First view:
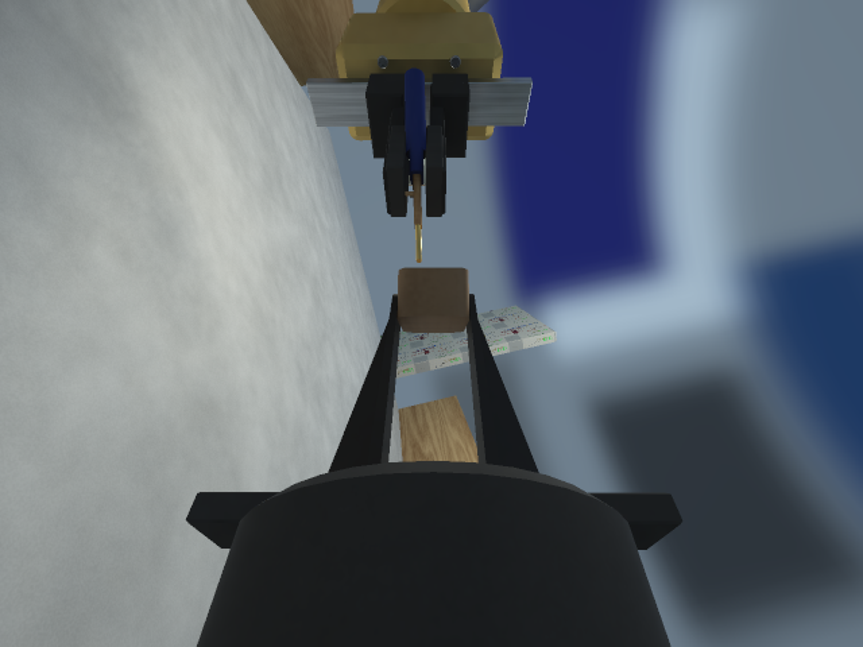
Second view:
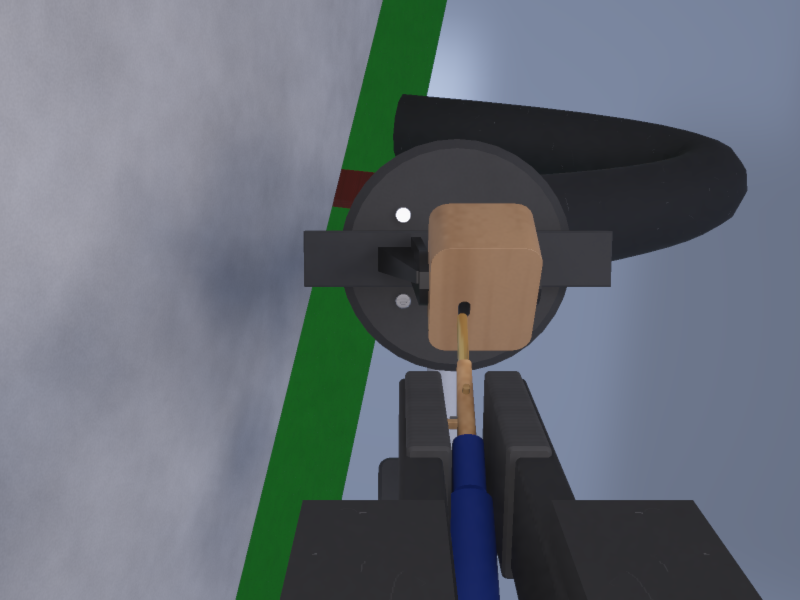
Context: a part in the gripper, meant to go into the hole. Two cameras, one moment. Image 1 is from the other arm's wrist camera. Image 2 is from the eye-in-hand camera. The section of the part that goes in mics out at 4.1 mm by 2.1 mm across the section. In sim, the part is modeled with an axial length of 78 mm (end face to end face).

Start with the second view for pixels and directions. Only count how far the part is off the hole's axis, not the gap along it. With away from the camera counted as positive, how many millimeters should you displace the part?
5 mm

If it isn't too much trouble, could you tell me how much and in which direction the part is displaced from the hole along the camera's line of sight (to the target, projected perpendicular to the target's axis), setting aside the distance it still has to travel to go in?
5 mm toward the camera

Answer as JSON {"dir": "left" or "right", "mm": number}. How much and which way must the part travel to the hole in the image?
{"dir": "right", "mm": 1}

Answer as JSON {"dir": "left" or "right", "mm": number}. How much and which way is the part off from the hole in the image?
{"dir": "left", "mm": 1}

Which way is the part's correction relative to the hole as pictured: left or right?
Right

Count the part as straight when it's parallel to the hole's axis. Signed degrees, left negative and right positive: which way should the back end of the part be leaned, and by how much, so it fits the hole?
+2°

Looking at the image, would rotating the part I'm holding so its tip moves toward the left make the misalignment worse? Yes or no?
No

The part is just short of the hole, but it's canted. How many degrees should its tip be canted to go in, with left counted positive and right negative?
+2°
